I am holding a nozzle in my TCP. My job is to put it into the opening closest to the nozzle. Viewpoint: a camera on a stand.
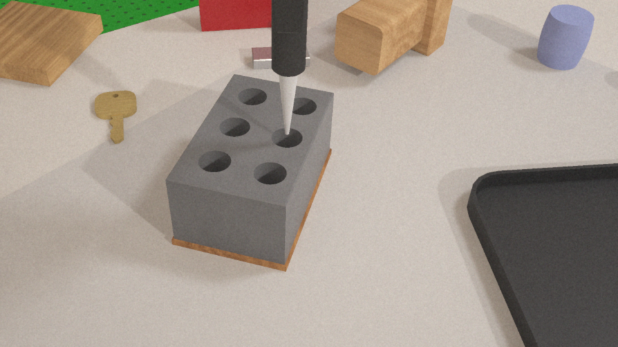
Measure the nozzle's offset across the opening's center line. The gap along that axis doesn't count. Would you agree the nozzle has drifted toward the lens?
Yes
